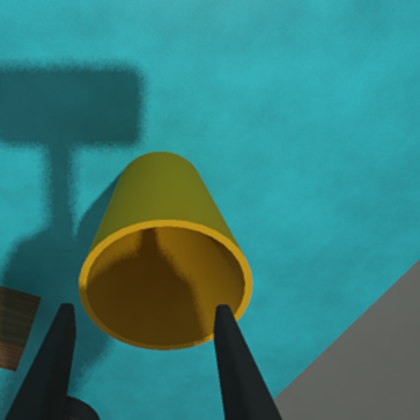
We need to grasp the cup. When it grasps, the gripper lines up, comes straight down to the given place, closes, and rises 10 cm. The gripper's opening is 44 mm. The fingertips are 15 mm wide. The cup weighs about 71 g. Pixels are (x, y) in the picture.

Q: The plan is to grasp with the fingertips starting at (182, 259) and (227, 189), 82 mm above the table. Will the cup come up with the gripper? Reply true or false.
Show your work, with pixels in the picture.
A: Way in: clear.
The fingers overlap it by 11 mm from their tips.
Width at the pads: 6 mm
Once gripped, the pads press on it head-on.
Weight: about 71 g
Center of mass: (162, 227), 38 mm horizontally from the middle of where it's gripped
The pads can hold that.
Answer: true
